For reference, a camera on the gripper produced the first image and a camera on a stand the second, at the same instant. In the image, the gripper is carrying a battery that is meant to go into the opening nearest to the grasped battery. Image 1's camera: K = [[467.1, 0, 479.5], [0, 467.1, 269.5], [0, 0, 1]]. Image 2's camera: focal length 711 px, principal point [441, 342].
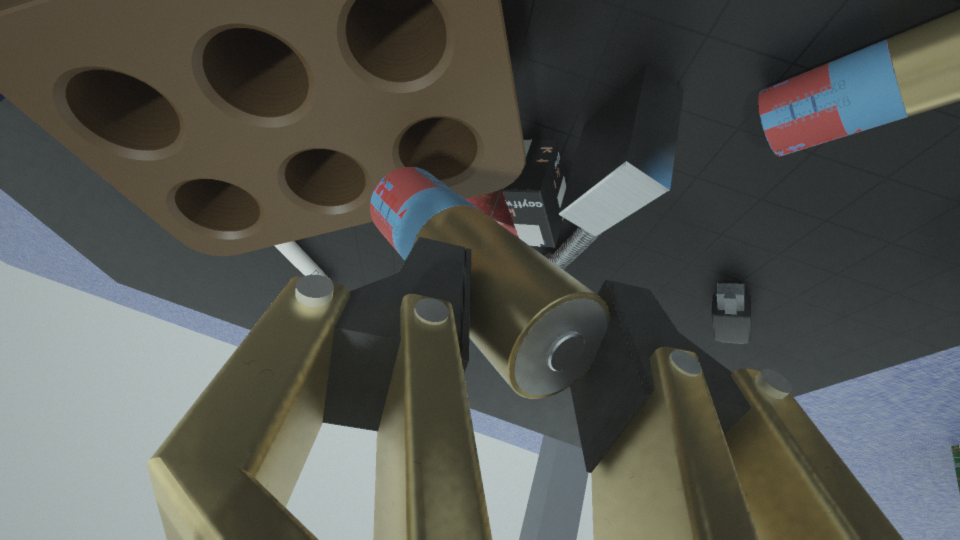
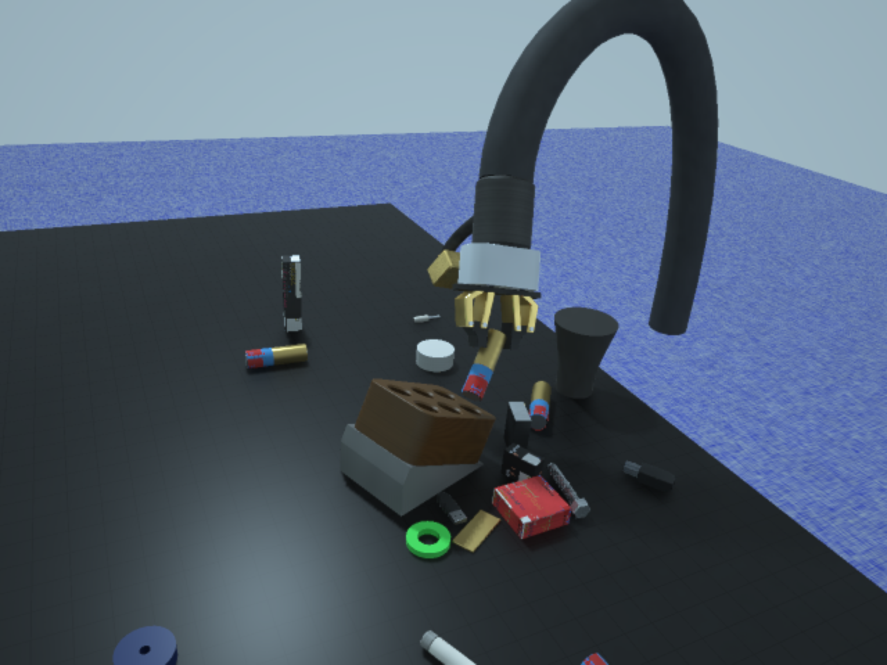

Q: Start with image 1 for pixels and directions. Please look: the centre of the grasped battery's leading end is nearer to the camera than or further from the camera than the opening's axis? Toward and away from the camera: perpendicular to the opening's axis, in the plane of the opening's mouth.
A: Further
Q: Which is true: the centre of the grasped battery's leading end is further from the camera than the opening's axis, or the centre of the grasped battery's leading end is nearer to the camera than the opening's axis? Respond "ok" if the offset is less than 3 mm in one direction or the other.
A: Further
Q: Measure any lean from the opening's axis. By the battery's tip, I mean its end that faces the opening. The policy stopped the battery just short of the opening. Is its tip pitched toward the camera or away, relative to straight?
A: Its tip is pitched away from the camera.
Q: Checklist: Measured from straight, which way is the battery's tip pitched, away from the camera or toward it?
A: The tip is pitched 23° away from the camera.
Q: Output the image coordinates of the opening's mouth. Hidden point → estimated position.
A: [438, 154]
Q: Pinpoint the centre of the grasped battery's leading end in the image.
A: [406, 203]
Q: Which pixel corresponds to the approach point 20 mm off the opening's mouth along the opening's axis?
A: [444, 205]
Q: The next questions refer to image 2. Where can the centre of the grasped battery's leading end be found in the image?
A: [471, 396]
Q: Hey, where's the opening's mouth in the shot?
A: [470, 409]
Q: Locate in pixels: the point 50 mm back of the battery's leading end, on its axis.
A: [489, 351]
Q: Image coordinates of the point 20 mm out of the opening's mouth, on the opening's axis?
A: [478, 390]
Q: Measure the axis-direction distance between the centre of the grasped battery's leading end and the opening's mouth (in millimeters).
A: 14 mm
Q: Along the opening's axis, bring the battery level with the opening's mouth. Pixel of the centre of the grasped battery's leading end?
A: [465, 409]
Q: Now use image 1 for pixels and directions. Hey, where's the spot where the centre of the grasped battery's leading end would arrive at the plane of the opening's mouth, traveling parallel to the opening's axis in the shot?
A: [404, 168]
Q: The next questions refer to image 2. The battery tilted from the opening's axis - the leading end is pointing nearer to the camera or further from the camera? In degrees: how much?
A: Nearer, 31°
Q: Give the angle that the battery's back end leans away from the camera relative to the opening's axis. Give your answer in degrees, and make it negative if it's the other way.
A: 31
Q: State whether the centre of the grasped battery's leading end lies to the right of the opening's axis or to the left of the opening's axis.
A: Left
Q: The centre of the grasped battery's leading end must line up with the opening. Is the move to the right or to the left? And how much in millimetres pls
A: Right, 4 mm
